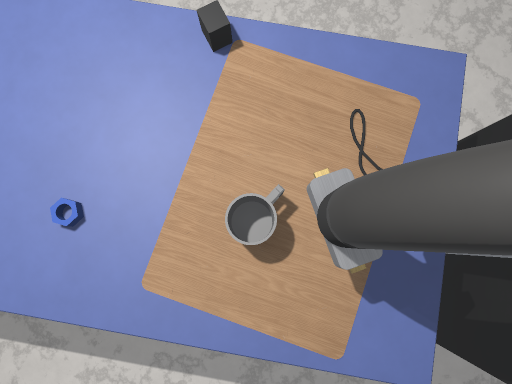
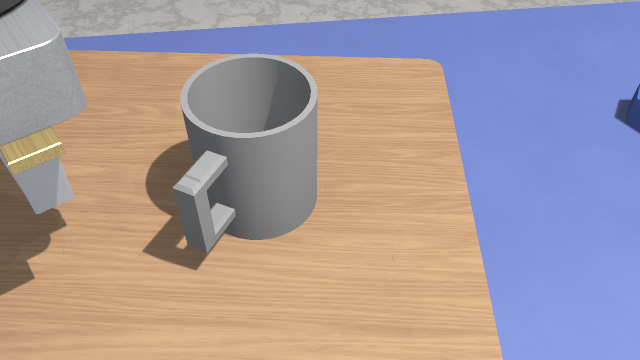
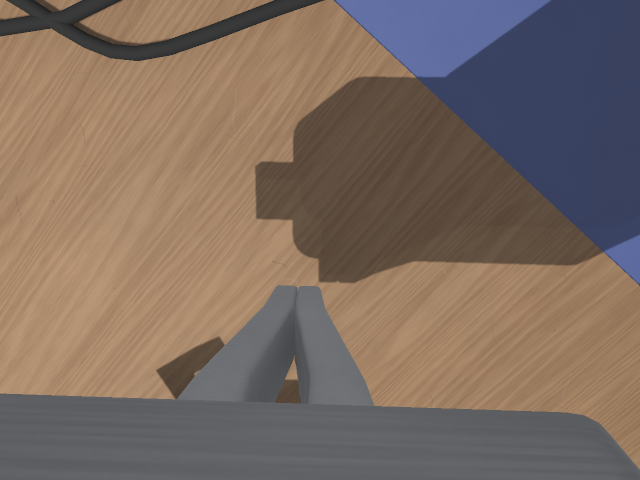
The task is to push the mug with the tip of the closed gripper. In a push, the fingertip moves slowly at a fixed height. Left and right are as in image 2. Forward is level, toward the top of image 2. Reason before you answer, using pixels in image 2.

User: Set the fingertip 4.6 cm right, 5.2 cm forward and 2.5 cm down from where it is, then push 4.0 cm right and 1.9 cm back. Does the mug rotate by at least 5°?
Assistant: Center of mass: (250, 162)
Path: (165, 161) to (225, 184)
The line of the push goes through the center of mass.
That leaves almost no lever to turn it.
Answer: No.
